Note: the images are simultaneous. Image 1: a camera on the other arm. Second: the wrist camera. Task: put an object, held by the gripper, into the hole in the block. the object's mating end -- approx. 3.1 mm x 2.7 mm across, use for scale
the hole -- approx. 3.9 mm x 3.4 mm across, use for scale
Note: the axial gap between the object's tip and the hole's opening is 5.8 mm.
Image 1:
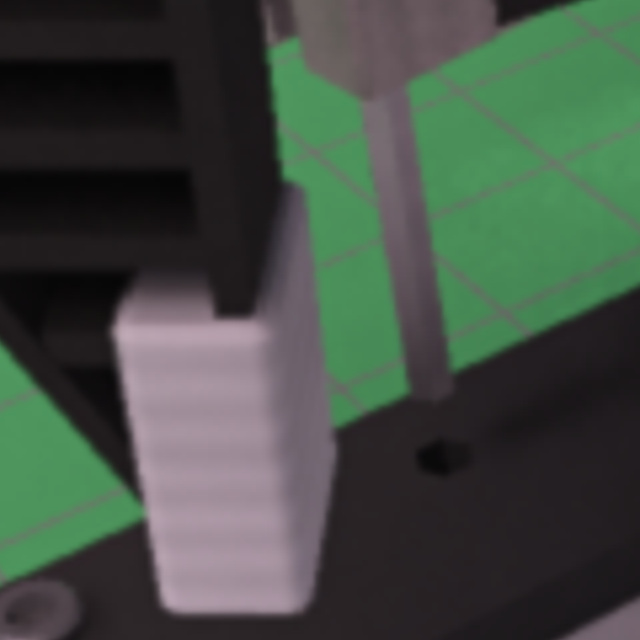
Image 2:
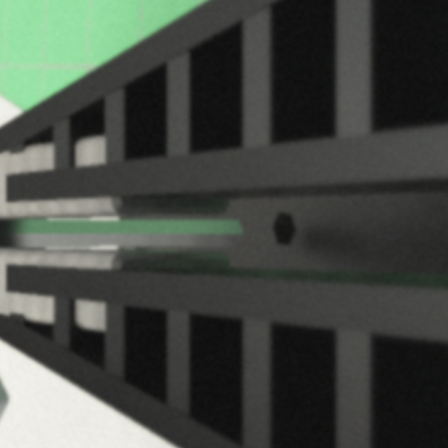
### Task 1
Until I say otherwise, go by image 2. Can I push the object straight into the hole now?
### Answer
No. Roll the object 7° clockwise, as seen from its tail end. Then push it straight in.
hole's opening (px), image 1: [444, 457]
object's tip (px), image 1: [431, 389]
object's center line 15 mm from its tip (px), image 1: [396, 177]
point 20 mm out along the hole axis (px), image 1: [405, 186]
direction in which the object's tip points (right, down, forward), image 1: [0.06, 0.74, 0.66]
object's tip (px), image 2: [235, 233]
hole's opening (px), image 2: [284, 228]
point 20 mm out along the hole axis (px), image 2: [119, 233]
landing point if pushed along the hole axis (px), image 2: [281, 231]
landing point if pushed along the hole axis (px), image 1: [442, 463]
